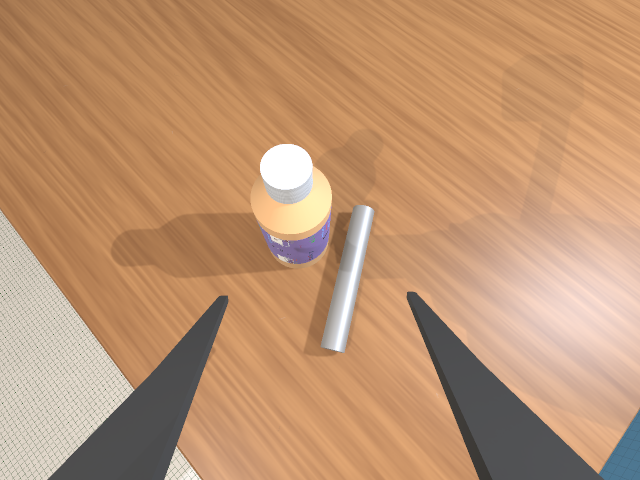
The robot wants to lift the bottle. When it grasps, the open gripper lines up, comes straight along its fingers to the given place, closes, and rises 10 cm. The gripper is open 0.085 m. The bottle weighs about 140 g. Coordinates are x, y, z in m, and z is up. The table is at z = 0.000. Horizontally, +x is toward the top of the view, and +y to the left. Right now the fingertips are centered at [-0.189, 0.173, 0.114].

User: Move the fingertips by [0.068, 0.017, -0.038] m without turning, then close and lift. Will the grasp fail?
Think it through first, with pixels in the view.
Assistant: Open fingertips: [224, 203] and [356, 200]
Their height above the table: 0.077 m
Way in: clear.
The fingers overlap it by 0.023 m from their tips.
Width at the pads: 0.050 m
Once gripped, the pads press on it head-on.
Weight: about 140 g
Center of mass: [294, 216]
The pads can hold that.
Answer: No.
